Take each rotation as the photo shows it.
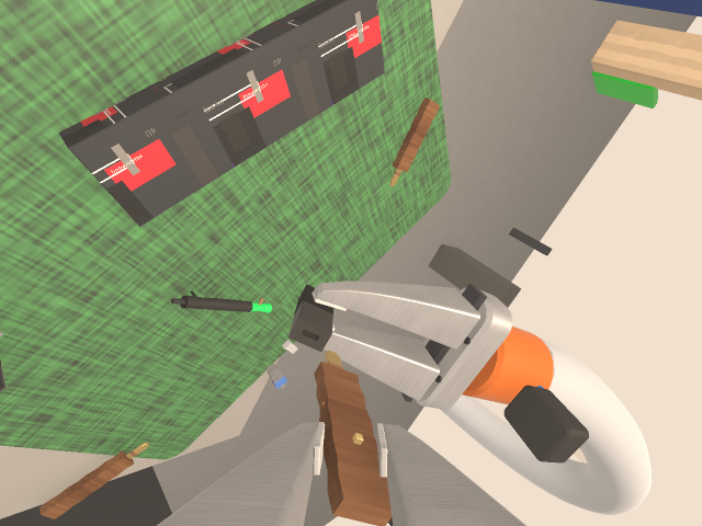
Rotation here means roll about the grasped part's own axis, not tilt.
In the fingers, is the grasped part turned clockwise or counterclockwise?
Clockwise
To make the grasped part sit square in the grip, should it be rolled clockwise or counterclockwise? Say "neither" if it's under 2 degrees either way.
Counterclockwise
